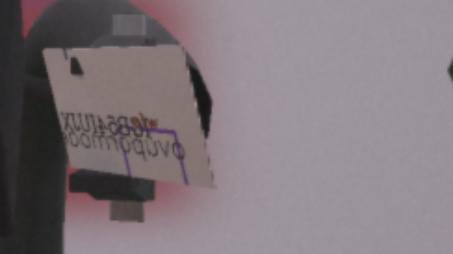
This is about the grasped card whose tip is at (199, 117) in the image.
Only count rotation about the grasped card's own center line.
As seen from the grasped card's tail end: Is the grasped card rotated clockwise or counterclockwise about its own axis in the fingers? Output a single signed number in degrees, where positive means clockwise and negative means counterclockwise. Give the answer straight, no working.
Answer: 18.4
